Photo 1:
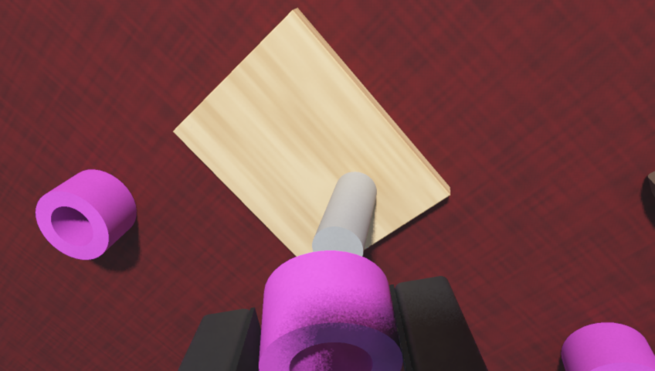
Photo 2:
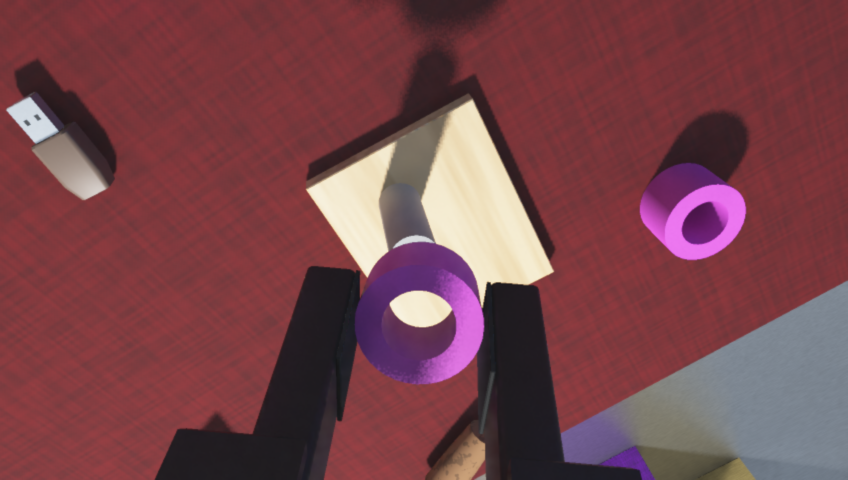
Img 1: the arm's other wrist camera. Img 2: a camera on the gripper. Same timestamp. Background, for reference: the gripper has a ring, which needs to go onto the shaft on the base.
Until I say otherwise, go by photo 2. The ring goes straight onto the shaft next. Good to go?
No. Tilt the ring's rear end 7° to the right and 16° further from the camera, pivoting on its leading end. Then slide it straight on.
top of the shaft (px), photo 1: x=337, y=248
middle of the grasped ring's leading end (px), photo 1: x=326, y=293
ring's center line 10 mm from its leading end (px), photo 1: x=328, y=328
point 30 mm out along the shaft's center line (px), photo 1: x=313, y=322
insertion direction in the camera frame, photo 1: [0.20, -0.44, 0.88]
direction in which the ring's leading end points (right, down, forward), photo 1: [-0.05, -0.61, 0.79]
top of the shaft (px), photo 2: x=414, y=257
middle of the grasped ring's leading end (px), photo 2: x=421, y=296
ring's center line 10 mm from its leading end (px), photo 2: x=420, y=310
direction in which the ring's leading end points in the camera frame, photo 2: [0.03, -0.27, 0.96]
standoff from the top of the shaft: 19.9 mm
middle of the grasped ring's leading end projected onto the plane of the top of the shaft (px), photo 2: x=411, y=257
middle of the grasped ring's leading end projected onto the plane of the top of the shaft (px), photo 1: x=340, y=248
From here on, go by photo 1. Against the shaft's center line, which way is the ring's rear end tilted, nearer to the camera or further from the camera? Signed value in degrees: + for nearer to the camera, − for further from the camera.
-7
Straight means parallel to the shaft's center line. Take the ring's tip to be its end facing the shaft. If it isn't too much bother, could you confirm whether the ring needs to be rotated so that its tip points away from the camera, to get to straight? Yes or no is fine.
Yes
